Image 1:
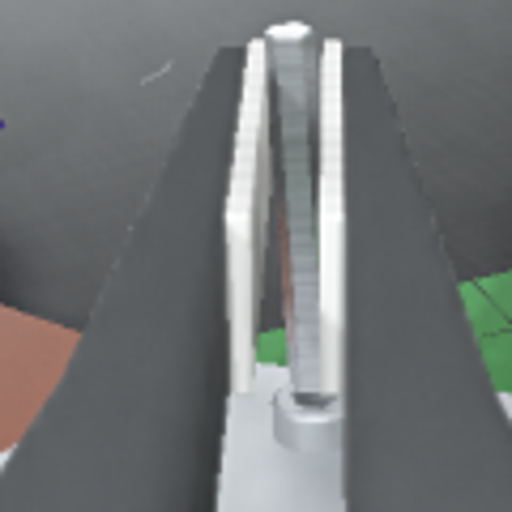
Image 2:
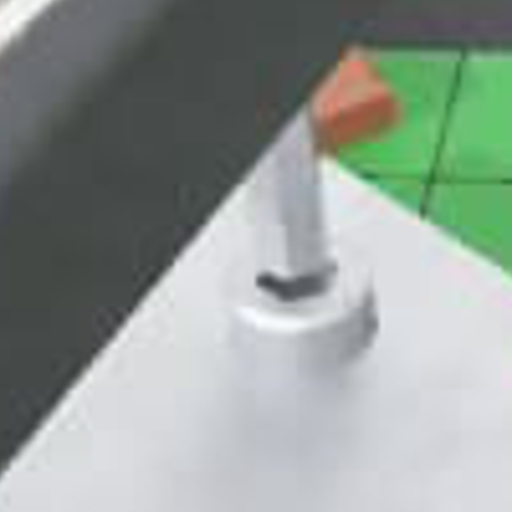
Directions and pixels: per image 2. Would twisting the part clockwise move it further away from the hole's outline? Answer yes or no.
No
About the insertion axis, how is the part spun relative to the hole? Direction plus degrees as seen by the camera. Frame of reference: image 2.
CCW 15°
